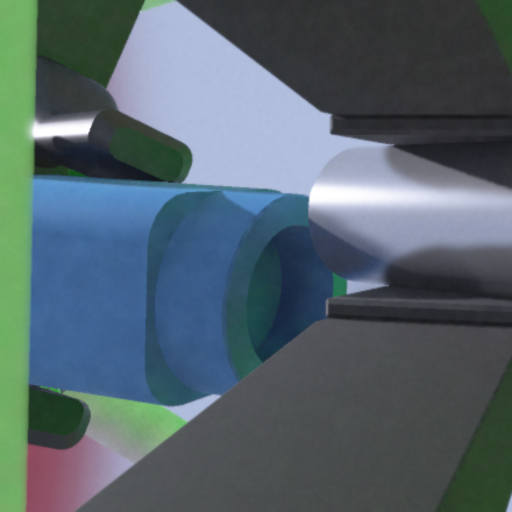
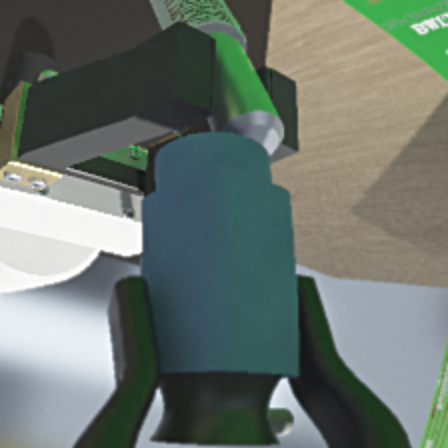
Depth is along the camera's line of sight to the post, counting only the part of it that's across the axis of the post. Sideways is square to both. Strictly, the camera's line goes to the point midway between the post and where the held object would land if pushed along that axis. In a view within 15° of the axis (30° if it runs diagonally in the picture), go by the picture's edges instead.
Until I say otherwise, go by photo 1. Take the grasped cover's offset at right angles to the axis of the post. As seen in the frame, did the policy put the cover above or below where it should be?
Below
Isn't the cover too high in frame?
No
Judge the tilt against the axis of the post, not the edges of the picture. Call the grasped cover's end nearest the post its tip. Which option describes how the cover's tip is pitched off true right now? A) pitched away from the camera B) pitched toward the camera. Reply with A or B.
A
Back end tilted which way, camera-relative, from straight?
Toward the camera.
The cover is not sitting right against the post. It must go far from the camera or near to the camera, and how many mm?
Far from the camera, by 3.7 mm.
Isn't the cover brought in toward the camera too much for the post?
Yes
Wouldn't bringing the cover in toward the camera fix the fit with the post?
No
